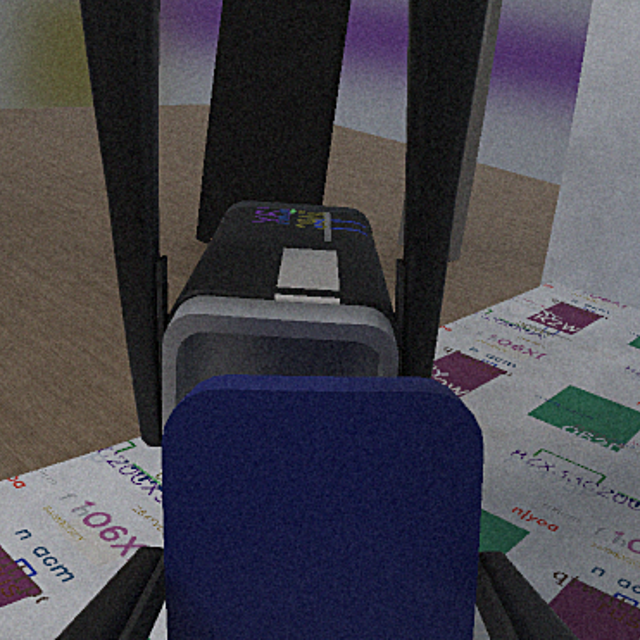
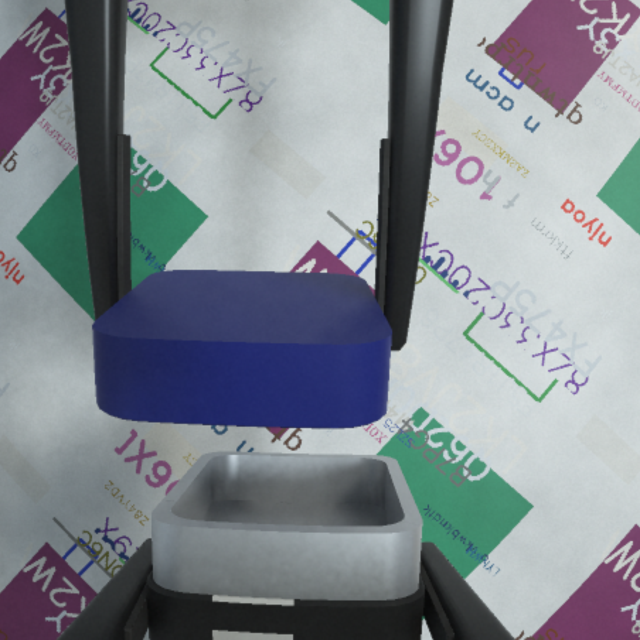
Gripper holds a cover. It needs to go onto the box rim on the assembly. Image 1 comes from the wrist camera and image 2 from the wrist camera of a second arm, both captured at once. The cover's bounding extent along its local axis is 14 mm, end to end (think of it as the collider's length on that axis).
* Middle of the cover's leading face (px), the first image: (321, 548)
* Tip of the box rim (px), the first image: (274, 456)
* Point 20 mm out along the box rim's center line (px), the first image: (268, 510)
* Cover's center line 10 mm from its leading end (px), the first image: (321, 570)
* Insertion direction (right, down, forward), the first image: [-0.01, -0.15, 0.99]
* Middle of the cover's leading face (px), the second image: (249, 366)
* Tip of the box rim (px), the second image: (293, 484)
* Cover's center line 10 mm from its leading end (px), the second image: (249, 316)
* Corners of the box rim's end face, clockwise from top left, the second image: (205, 450), (394, 454), (428, 532), (141, 522)
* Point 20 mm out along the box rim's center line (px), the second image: (294, 380)
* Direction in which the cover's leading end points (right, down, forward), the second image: [-0.02, 0.99, 0.15]
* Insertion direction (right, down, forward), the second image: [-0.02, 1.00, -0.07]
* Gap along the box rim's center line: 2.19 cm
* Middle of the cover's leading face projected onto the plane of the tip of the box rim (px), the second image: (248, 475)
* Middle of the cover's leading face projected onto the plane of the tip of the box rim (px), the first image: (321, 485)
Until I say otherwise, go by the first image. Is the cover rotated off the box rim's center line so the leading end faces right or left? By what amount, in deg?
1° right
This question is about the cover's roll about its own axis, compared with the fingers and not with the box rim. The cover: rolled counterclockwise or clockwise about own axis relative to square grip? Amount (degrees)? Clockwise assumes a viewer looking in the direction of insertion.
0°
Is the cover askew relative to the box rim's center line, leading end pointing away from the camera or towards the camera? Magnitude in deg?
13° away
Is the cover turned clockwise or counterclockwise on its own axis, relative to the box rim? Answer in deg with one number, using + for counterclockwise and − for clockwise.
3
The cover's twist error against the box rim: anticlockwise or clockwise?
The twist error is anticlockwise.
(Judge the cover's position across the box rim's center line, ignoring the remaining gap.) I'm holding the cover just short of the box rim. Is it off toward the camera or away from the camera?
It's off away from the camera.
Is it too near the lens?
No
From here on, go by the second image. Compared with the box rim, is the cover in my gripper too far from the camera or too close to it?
It's too far from the camera.
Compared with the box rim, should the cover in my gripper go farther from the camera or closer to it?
It should go closer to the camera.
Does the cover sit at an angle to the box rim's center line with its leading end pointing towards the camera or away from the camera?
Away
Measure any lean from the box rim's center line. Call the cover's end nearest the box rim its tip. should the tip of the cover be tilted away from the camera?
no
